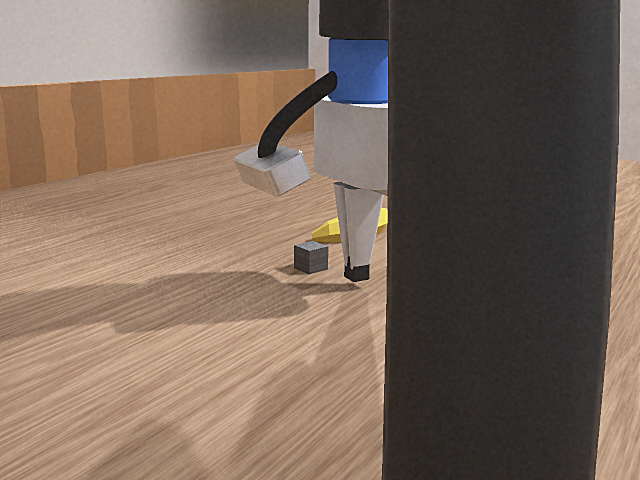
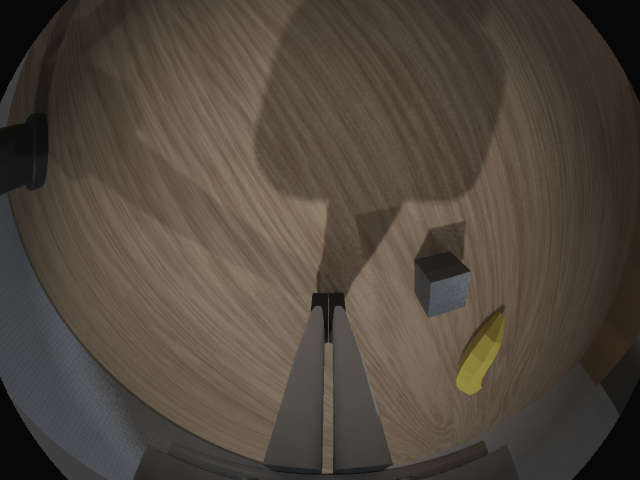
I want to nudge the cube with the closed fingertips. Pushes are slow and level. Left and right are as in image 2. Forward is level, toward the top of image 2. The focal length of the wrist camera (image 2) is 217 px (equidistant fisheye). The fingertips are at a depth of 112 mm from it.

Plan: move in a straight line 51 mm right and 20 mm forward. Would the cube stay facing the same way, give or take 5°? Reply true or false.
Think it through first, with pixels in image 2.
The push goes from (328, 304) to (425, 271).
In image 2, it goes mostly right.
The center of mass is at (440, 283). Projected to the push's height, it's at (437, 279).
The push's line passes above the center of mass.
Pushing right, above the center of mass, turns it clockwise.
Answer: false
